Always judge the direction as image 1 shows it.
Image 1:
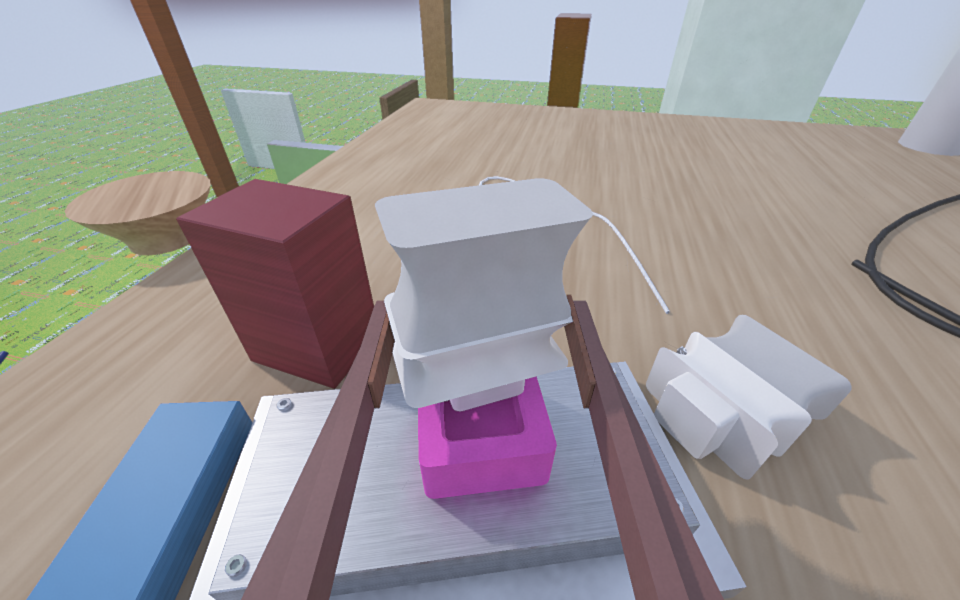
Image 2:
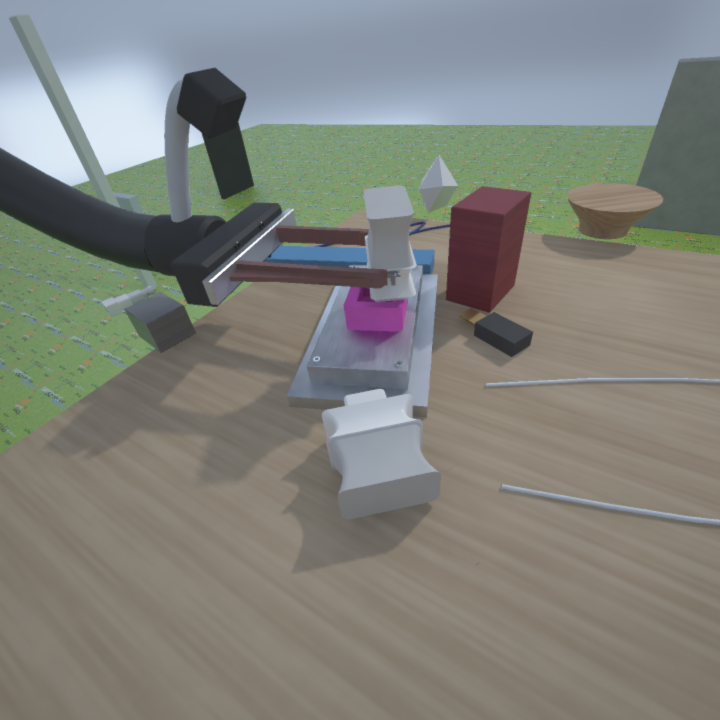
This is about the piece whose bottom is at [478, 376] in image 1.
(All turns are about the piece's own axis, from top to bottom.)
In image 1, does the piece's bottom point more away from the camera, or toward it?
away

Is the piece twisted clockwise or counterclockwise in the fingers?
counterclockwise

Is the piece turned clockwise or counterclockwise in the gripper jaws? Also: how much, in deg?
20° counterclockwise
